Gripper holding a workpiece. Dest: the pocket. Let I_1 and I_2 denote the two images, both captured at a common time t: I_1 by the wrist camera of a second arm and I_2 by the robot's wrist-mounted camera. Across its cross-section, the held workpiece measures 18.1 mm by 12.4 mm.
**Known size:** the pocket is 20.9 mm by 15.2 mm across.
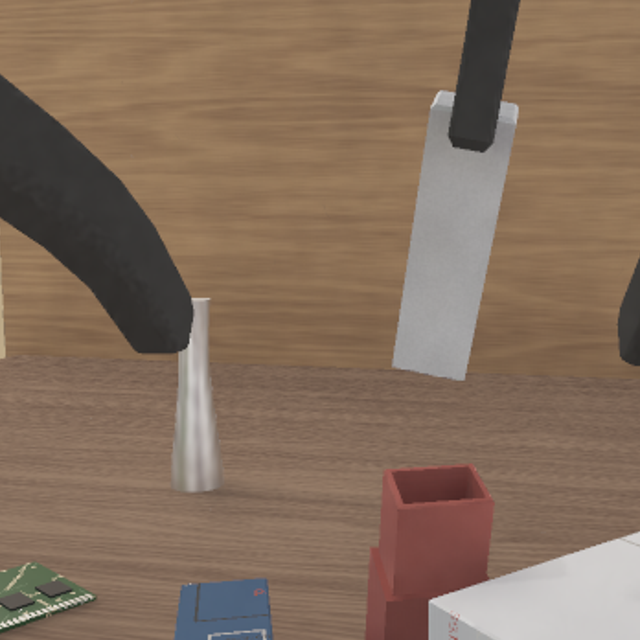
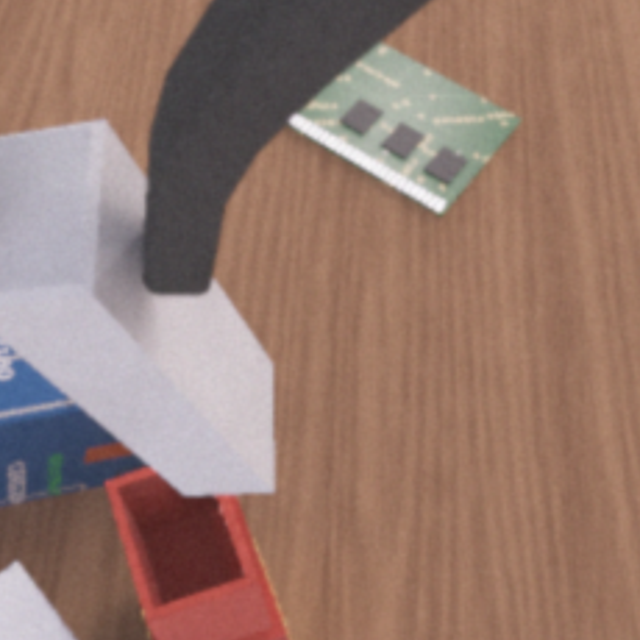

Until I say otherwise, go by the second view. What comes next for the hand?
Swing the workpiece's tail end 11° right, pivoting on its leading end. Twist it 21° counterclockwise, as seen from its tail end. Shift the workpiece 12.2 mm left. Then slide it straight in.
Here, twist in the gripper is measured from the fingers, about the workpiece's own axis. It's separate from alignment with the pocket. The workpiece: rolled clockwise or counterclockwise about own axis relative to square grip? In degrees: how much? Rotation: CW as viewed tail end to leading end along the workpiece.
2° clockwise
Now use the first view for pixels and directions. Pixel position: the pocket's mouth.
(437, 484)
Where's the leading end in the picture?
(430, 363)
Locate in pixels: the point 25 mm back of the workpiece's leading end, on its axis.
(446, 276)
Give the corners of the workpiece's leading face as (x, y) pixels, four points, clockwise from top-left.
(402, 346), (464, 358), (460, 381), (395, 368)
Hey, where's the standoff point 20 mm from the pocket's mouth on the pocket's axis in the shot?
(443, 413)
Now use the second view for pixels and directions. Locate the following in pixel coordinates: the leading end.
(231, 431)
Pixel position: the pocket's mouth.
(179, 530)
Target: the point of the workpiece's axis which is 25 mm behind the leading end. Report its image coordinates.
(175, 368)
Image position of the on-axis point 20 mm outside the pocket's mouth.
(159, 485)
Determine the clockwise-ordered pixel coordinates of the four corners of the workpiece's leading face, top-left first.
(196, 378), (268, 373), (268, 487), (193, 490)
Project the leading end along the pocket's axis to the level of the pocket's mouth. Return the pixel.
(249, 501)
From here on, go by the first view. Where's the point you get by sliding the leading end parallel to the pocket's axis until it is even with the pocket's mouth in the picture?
(423, 460)
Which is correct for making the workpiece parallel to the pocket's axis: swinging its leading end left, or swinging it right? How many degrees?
5° right
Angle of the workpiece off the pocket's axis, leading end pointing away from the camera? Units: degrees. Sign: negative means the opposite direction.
10
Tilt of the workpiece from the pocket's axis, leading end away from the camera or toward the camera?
Away
